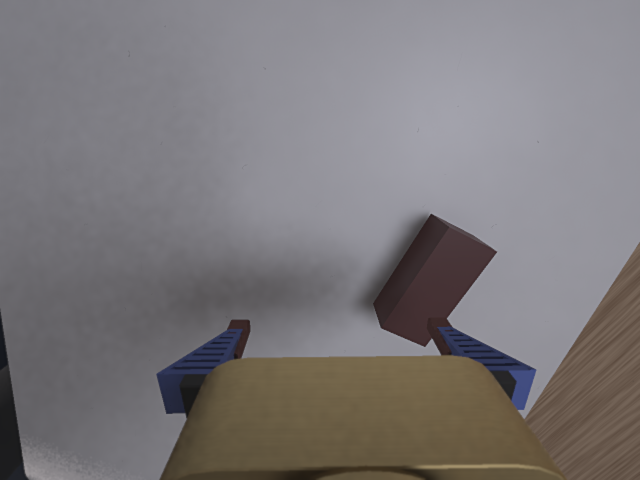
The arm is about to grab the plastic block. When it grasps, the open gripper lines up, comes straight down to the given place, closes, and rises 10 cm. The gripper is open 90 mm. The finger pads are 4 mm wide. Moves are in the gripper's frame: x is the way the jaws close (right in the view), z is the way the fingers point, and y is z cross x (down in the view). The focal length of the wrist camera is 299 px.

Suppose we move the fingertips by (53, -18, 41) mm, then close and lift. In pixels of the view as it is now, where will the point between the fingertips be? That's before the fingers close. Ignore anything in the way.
(420, 257)

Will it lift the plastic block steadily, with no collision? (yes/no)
yes
